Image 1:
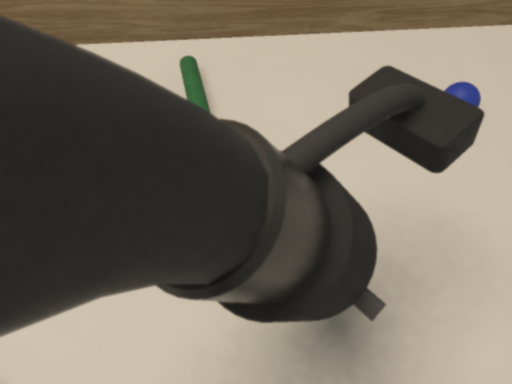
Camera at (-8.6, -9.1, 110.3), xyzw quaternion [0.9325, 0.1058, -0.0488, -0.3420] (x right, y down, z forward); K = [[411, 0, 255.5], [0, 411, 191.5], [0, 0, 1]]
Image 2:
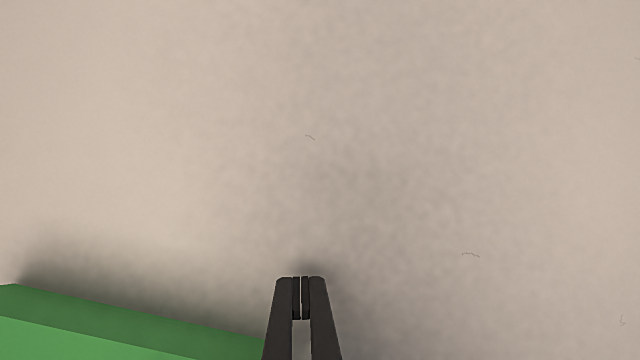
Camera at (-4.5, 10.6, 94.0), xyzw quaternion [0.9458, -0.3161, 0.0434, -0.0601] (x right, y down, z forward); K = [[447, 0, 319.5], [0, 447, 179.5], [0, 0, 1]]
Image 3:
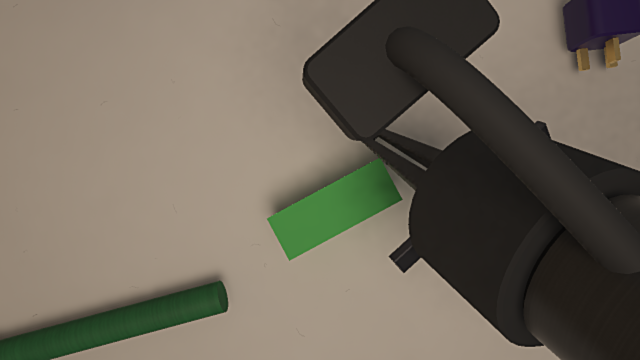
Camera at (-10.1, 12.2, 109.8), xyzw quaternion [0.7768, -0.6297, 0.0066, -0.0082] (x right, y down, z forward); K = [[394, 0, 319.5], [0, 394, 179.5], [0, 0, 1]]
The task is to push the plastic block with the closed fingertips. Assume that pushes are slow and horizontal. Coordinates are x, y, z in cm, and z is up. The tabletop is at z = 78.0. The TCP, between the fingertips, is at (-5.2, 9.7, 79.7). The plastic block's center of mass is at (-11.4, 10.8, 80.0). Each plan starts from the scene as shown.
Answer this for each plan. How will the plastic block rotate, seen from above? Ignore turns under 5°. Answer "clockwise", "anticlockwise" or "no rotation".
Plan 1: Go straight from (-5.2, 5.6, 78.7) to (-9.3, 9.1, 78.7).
no rotation
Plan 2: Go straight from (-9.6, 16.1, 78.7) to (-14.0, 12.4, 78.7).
anticlockwise
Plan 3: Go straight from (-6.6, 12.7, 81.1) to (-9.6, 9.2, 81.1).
clockwise
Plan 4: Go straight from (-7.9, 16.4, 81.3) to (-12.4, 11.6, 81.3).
anticlockwise
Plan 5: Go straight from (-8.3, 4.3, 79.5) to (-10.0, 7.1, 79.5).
no rotation
